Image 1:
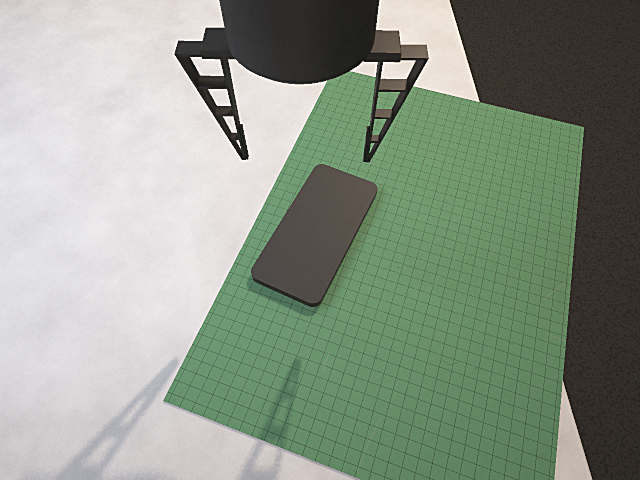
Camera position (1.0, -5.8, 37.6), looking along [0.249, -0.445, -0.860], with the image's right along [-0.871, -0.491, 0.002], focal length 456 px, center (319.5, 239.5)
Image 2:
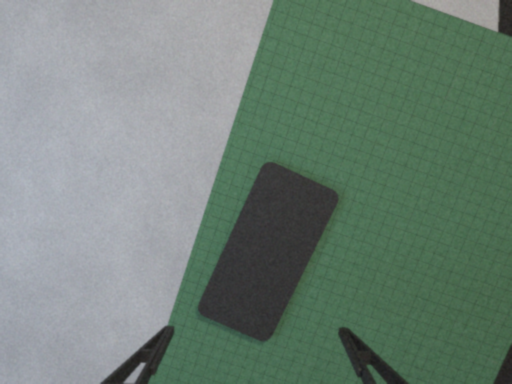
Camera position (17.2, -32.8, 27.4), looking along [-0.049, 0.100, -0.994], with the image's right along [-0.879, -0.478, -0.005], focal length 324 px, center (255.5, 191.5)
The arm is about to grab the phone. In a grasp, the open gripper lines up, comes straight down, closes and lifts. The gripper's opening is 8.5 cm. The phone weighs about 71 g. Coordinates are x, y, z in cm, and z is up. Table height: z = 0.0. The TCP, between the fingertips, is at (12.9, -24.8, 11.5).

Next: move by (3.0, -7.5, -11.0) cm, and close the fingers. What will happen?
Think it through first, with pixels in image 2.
Open fingertips: (216, 167) and (318, 168)
Their height above the table: 0.5 cm
Way in: clear.
The fingers overlap it by 0.4 cm from their tips.
They meet a corner or a slope.
That's too steep for friction to hold.
Answer: It slips out as the fingers close.

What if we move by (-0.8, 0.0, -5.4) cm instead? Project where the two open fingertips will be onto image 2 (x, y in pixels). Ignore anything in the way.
(205, 292) and (329, 293)

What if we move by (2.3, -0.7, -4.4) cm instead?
(165, 267) and (296, 268)
